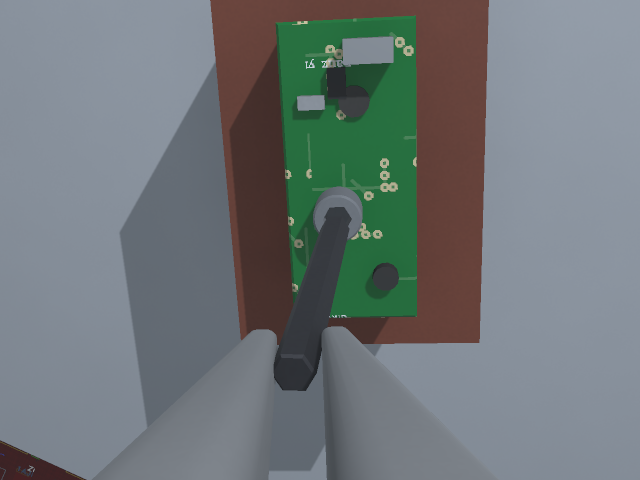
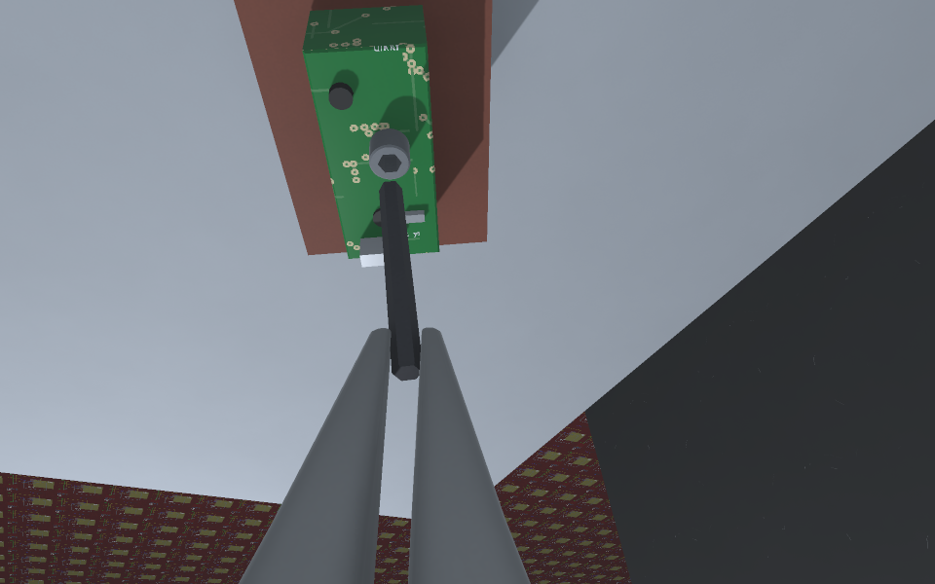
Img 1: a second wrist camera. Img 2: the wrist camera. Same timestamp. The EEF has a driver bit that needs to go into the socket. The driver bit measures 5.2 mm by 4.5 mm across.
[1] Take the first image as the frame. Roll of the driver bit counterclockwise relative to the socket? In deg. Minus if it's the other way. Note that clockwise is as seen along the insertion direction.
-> -0.6
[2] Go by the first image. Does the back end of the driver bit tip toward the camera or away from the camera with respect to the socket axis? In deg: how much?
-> away, 1.7°
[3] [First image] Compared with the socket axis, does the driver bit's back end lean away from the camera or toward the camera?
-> away
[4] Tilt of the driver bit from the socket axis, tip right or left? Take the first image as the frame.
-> right
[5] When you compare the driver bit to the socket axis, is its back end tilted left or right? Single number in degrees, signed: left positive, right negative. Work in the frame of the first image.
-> 2.3
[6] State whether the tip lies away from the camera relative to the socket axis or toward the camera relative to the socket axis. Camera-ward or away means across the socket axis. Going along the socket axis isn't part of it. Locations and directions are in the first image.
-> toward
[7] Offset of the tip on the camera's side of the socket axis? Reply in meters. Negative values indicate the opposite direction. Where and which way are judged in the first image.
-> 0.0008
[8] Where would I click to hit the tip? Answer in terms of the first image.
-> [335, 228]
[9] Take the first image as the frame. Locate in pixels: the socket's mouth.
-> [337, 219]
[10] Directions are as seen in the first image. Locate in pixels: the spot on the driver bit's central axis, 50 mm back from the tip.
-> [295, 366]
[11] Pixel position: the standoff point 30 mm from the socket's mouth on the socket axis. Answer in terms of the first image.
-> [328, 273]
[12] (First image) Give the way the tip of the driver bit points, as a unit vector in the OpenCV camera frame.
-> [0.11, -0.33, 0.94]
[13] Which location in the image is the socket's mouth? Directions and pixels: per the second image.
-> [389, 163]
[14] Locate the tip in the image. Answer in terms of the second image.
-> [390, 188]
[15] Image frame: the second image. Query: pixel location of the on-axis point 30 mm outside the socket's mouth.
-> [391, 250]
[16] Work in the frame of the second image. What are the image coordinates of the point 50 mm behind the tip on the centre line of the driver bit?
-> [407, 364]
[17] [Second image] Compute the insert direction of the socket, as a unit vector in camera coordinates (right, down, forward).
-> [-0.10, -0.73, 0.67]
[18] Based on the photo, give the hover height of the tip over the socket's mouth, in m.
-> 0.0087 m
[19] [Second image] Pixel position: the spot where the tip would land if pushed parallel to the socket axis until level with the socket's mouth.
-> [390, 166]
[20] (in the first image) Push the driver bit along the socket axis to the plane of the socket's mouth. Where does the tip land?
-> [337, 215]
